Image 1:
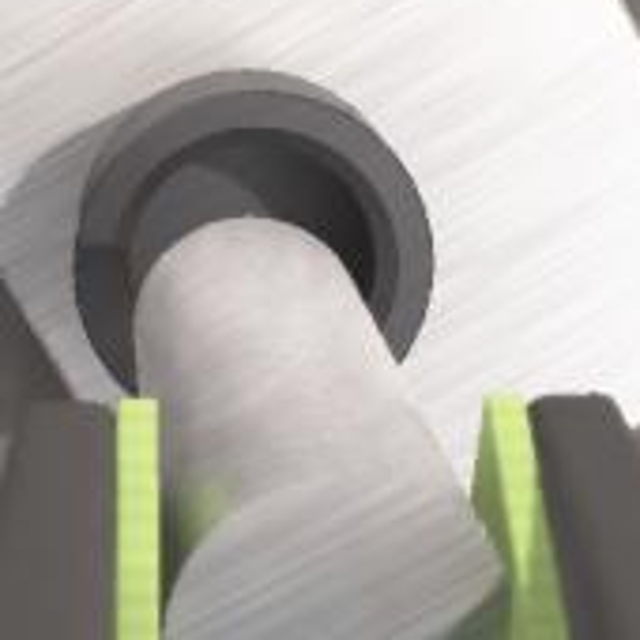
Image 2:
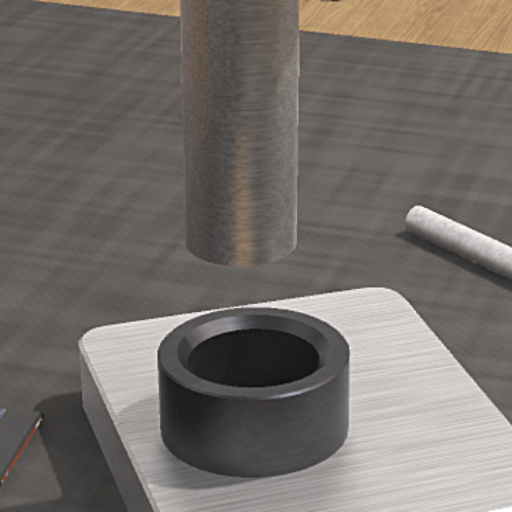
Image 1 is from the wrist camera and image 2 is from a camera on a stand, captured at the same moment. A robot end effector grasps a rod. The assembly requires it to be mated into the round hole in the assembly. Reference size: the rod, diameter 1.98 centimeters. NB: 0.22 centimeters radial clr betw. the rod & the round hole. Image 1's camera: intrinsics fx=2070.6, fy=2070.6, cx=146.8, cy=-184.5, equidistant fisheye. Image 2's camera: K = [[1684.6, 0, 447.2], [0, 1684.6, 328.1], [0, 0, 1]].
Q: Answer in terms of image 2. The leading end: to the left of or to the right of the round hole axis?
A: Left

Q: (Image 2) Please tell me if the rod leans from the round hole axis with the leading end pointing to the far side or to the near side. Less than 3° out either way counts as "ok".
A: ok

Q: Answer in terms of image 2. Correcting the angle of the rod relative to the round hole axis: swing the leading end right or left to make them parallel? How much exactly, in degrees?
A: Right, 1°

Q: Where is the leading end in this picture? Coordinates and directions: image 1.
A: [247, 327]

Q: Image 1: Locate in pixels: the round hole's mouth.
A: [254, 269]

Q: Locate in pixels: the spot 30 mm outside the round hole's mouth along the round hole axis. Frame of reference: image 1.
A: [278, 348]

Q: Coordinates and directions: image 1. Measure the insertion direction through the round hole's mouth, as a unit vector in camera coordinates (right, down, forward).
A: [-0.01, 0.00, 1.00]

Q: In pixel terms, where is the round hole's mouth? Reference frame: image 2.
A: [254, 349]

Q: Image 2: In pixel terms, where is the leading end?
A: [240, 241]

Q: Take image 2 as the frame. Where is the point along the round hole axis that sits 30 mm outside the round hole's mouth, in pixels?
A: [252, 200]

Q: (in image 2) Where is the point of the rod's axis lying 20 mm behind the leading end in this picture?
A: [240, 137]

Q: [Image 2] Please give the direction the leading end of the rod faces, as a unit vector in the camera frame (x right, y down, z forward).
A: [-0.06, 0.87, 0.48]

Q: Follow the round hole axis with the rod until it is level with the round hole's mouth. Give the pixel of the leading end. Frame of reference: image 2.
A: [242, 349]

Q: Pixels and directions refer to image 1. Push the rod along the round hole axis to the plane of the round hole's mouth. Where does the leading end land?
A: [233, 272]
